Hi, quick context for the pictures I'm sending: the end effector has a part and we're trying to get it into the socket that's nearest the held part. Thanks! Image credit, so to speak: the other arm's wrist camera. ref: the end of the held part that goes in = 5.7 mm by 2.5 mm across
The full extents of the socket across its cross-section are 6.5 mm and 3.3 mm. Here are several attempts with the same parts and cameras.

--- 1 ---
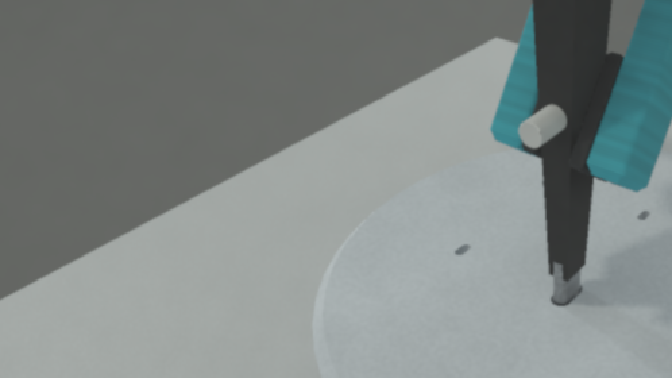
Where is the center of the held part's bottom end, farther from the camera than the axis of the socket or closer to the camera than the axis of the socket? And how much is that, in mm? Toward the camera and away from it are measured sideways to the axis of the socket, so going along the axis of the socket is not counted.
0.0 mm
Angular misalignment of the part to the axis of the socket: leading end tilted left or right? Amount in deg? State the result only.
0.0°
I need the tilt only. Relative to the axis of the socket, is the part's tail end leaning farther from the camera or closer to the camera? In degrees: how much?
0.0°
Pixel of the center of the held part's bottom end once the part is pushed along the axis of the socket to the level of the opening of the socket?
(566, 293)

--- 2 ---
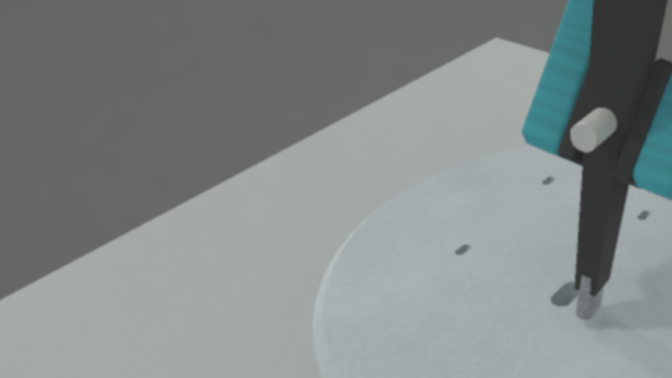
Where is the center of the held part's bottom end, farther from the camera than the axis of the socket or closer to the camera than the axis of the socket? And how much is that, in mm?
Closer, 5.4 mm
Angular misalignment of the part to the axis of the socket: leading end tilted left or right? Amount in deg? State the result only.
Left, 4.1°
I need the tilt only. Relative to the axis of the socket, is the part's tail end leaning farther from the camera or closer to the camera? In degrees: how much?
Farther, 3.0°
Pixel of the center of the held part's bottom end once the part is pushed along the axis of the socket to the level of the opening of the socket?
(588, 318)

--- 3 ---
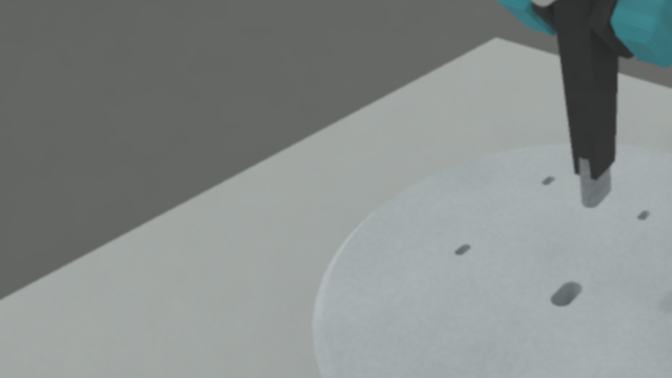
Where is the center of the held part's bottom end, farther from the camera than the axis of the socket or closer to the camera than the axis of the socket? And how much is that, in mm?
Closer, 2.3 mm
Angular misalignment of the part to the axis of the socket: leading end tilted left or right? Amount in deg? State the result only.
Right, 4.5°
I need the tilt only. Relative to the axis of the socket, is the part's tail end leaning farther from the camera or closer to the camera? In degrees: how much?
Closer, 3.3°
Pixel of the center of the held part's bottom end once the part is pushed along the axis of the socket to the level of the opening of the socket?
(590, 304)

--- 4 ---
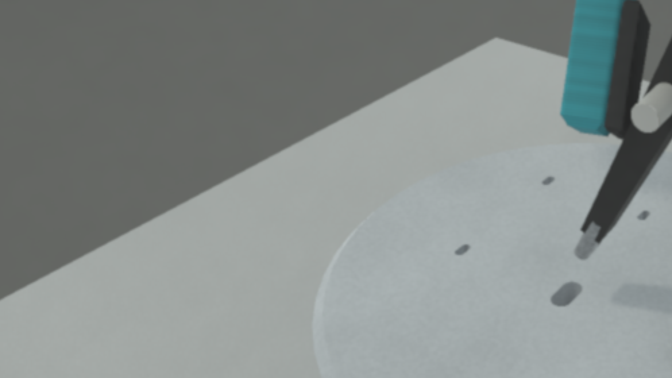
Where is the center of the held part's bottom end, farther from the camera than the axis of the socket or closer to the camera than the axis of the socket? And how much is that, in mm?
Closer, 0.1 mm
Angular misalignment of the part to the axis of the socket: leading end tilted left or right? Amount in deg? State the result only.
Left, 18.2°
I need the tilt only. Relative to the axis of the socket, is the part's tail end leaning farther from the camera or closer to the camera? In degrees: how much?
Closer, 12.9°
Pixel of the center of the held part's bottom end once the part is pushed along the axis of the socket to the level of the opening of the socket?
(584, 295)

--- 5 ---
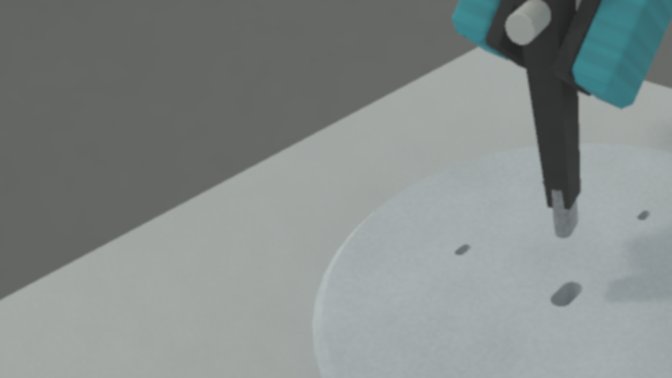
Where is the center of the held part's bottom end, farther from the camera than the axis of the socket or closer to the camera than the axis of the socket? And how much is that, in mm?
Farther, 0.1 mm
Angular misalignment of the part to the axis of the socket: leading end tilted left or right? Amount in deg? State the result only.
Right, 5.3°
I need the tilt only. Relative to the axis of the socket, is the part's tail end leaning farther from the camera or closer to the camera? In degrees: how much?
Farther, 3.4°
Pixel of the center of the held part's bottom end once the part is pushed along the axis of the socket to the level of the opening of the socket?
(565, 293)

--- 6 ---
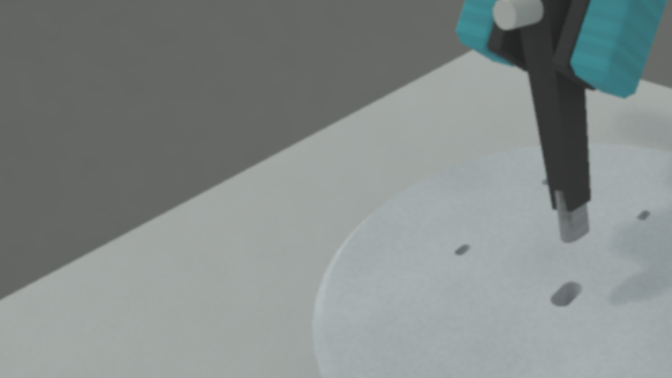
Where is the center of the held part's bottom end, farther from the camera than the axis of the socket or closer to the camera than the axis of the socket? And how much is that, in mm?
Closer, 0.7 mm
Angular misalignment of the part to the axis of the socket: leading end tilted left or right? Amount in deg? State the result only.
Right, 7.6°
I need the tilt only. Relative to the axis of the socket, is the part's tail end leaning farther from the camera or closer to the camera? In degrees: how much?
Farther, 14.6°
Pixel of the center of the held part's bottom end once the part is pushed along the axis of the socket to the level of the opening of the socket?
(573, 296)

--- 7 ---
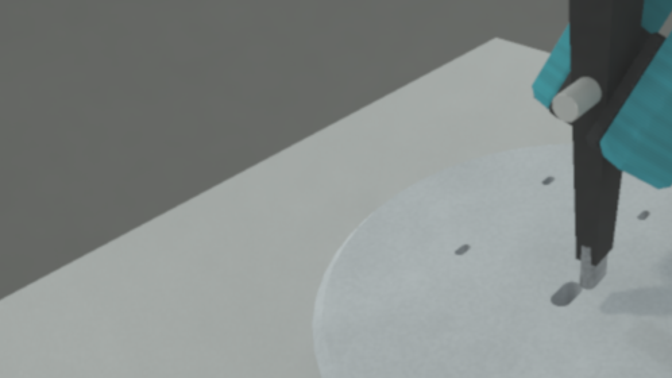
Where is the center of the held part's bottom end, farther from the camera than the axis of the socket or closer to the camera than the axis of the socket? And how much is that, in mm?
Closer, 2.1 mm
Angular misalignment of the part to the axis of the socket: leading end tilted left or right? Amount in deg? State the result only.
0.0°
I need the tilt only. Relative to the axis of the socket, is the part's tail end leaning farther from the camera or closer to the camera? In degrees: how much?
0.0°
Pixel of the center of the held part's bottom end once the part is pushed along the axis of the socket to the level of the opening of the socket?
(591, 303)

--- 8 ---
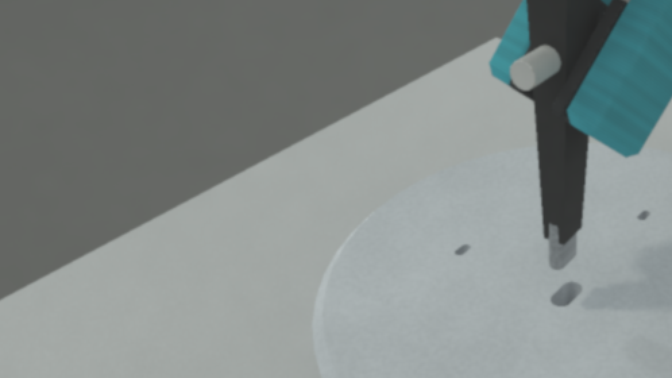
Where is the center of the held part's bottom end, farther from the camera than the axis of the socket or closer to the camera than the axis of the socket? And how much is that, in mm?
Closer, 1.4 mm
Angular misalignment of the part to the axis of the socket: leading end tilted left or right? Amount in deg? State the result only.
Right, 0.5°
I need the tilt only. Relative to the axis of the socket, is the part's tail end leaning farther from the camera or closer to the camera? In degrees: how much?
Farther, 1.3°
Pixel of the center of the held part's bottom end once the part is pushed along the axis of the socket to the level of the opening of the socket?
(562, 299)
